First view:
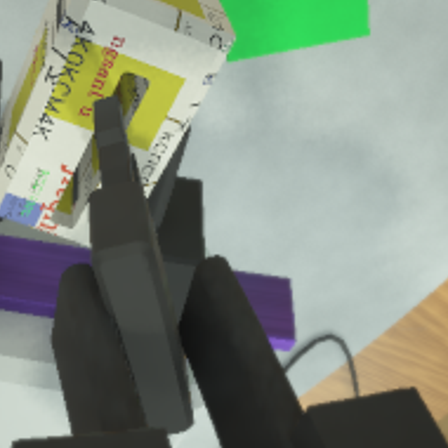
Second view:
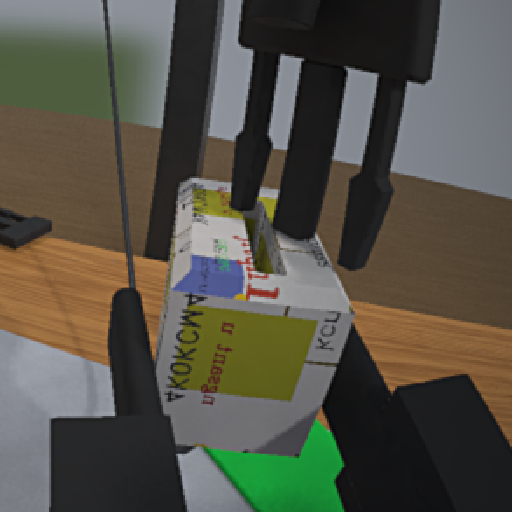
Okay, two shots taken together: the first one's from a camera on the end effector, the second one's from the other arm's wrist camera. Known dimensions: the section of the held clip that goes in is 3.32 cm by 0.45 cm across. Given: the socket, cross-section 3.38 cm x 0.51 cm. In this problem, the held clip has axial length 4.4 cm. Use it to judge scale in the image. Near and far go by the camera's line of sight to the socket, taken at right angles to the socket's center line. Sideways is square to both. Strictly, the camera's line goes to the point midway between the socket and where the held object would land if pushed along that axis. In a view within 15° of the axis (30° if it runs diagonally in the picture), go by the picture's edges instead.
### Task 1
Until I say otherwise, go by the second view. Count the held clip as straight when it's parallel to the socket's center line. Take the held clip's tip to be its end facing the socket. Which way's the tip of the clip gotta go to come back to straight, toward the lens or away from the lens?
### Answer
Away
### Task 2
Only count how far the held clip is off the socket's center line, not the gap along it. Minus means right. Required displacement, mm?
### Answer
6 mm
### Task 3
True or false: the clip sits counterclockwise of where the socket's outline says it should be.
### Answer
True.
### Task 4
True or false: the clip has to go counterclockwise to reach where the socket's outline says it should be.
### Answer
False.
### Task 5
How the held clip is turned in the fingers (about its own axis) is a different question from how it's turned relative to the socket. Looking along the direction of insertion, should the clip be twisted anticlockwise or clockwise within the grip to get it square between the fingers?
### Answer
clockwise
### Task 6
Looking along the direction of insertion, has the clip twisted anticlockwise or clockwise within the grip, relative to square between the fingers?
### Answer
anticlockwise
